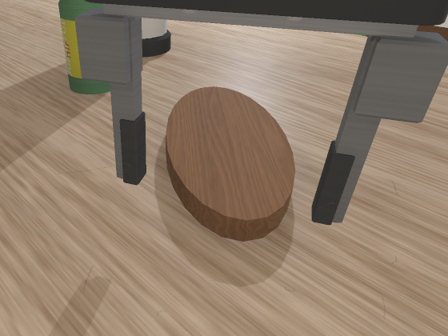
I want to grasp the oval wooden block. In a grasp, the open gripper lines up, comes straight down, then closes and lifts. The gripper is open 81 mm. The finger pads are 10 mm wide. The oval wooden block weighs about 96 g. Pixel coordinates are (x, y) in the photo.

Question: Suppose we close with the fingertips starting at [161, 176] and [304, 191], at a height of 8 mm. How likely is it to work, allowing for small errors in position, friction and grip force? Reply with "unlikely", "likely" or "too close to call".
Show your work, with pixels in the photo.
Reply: Way in: clear.
The fingers overlap it by 6 mm from their tips.
Width at the pads: 69 mm
Once gripped, the pads press on it about 15° from head-on.
Weight: about 96 g
Center of mass: [224, 142], 51 mm horizontally from the middle of where it's gripped
The pads can hold that.
Answer: likely
